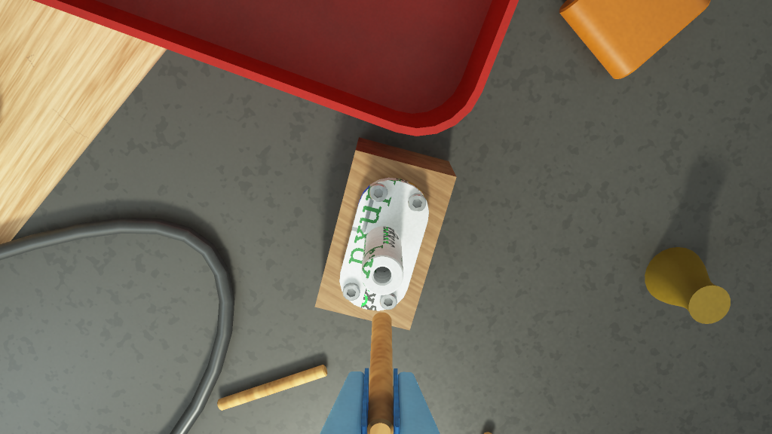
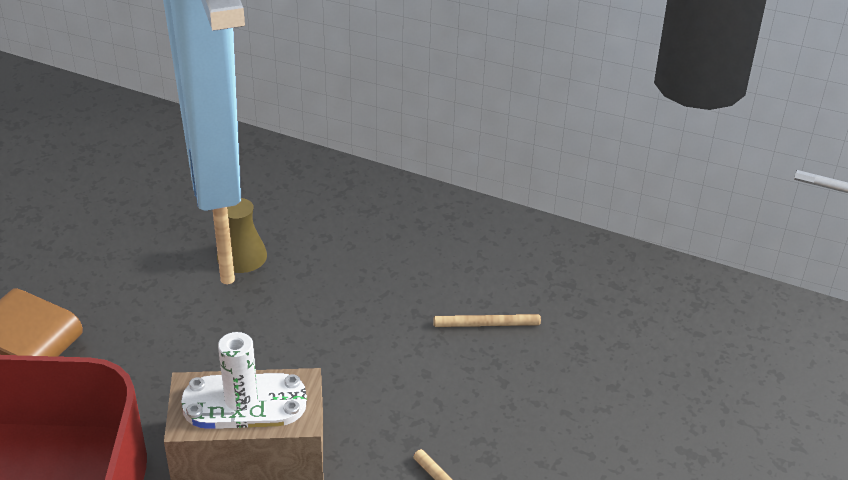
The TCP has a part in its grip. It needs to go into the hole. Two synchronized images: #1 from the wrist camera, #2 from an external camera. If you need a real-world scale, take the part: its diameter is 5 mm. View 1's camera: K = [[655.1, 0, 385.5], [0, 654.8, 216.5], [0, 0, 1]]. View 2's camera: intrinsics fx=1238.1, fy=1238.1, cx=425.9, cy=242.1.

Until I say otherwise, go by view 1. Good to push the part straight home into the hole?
Yes. It's lined up and straight, so push it straight in.
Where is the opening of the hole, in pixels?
[382, 275]
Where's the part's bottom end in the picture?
[381, 320]
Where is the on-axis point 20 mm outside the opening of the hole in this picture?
[382, 301]
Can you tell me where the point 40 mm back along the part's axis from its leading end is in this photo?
[380, 406]
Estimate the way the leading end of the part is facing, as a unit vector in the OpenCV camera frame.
[0.00, -0.27, 0.96]
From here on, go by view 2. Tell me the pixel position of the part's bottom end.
[227, 280]
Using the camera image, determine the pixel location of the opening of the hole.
[235, 343]
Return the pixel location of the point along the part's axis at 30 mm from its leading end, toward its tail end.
[220, 216]
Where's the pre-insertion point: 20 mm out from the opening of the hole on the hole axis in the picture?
[231, 305]
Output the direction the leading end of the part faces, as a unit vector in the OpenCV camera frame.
[-0.02, 0.75, 0.66]
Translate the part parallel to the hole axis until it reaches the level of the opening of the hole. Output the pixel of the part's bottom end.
[234, 343]
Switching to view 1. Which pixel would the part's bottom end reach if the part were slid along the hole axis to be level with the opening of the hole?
[382, 275]
